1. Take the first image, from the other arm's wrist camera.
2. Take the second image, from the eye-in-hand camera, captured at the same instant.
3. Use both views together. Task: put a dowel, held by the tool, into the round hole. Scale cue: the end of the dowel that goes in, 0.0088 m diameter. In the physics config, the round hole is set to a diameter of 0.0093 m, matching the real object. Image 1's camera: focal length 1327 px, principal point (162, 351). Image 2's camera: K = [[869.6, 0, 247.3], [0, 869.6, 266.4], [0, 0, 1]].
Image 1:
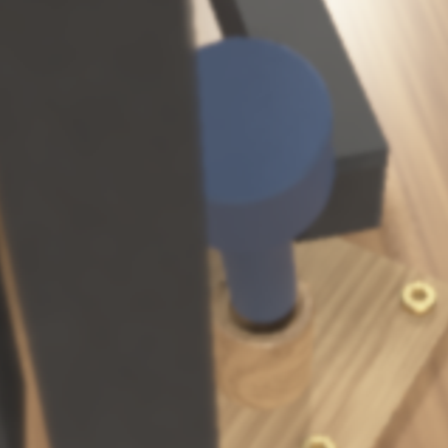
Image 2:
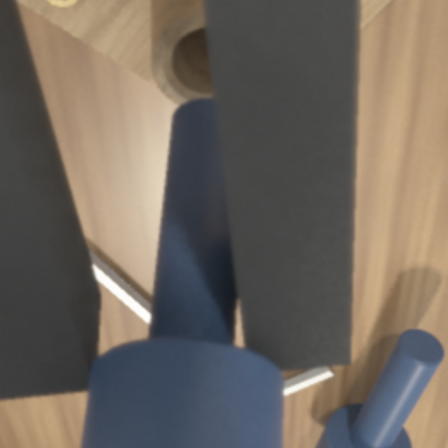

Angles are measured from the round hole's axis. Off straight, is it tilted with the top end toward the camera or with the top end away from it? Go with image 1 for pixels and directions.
Top toward

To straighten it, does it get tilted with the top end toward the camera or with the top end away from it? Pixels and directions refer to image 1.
Top away

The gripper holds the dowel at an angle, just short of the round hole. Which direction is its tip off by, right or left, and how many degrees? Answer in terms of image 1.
Right, 3.9 degrees

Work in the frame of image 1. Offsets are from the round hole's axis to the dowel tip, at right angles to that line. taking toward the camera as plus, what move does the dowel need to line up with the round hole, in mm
-3.2 mm

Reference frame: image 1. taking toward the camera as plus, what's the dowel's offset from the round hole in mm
+3.2 mm

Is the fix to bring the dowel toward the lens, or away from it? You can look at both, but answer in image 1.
Away from the lens, 3.2 mm.
